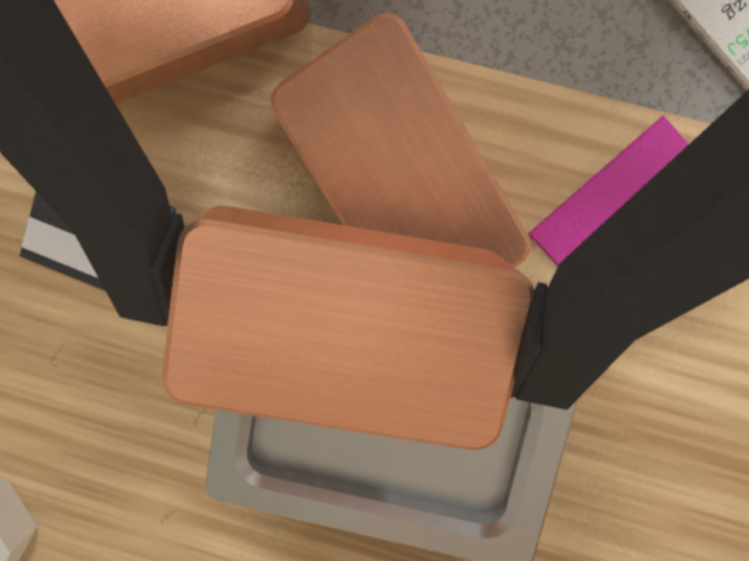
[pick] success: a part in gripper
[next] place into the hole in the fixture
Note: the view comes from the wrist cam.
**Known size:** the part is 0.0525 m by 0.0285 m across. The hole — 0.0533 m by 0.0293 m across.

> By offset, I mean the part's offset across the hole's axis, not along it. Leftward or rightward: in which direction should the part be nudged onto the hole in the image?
Rightward

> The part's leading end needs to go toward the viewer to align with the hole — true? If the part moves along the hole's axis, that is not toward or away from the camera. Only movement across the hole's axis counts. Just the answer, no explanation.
No

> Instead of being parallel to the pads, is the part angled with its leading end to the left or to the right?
Left

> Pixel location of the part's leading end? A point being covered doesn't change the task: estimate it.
(341, 307)

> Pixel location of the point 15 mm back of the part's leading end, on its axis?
(344, 330)

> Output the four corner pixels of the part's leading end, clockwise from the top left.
(207, 207), (501, 256), (466, 401), (187, 356)

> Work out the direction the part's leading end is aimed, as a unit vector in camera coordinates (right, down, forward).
[0.01, -0.27, 0.96]

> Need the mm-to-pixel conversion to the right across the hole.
5.1

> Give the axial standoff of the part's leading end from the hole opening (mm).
10.8 mm

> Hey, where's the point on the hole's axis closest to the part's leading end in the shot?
(379, 459)

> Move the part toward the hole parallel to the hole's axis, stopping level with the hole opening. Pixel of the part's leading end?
(348, 295)

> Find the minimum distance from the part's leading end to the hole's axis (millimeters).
28.9 mm
